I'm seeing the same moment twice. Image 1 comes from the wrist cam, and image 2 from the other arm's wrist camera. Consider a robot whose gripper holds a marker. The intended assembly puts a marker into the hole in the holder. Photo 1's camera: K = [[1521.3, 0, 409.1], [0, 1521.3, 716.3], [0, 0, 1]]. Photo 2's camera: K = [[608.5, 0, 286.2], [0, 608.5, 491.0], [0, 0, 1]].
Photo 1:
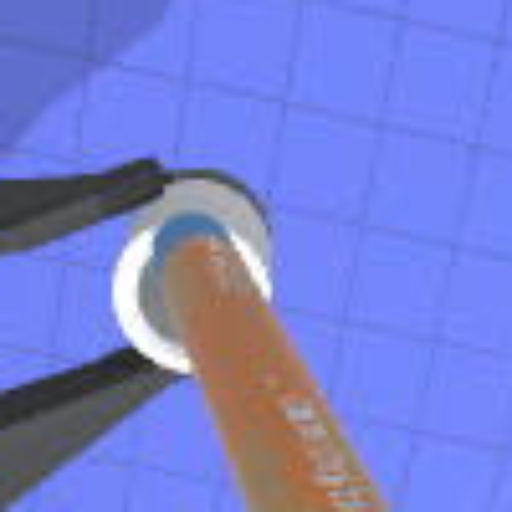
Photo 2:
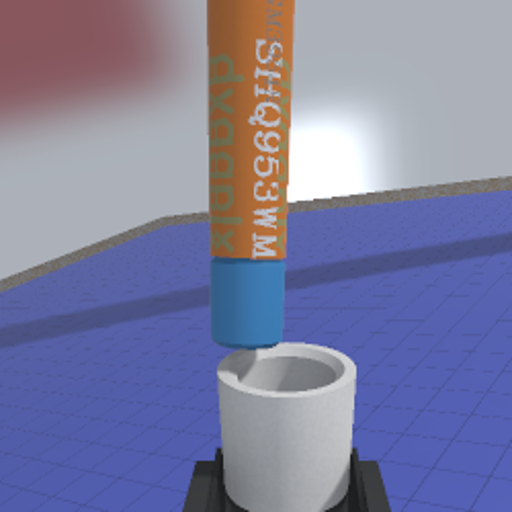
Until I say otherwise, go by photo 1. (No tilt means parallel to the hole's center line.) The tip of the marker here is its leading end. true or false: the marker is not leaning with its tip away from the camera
false

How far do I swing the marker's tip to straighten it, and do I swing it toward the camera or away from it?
4°, toward the camera

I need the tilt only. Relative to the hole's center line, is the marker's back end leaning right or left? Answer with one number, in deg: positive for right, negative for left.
+10

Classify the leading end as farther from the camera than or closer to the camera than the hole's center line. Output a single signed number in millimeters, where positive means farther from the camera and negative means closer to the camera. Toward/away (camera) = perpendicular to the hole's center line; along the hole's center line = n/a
-7.6

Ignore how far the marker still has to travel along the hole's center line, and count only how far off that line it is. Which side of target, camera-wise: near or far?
Near.
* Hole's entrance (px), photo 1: [192, 297]
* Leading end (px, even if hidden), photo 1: [191, 253]
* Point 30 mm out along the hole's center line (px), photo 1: [180, 365]
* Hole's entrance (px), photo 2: [286, 367]
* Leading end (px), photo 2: [246, 343]
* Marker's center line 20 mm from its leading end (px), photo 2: [248, 218]
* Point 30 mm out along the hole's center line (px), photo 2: [286, 172]
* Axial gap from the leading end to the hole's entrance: 3.0 mm
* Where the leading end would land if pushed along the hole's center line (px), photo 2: [247, 360]
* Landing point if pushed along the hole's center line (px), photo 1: [192, 247]

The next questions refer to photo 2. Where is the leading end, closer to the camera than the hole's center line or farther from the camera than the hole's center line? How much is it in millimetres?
3.6 mm farther
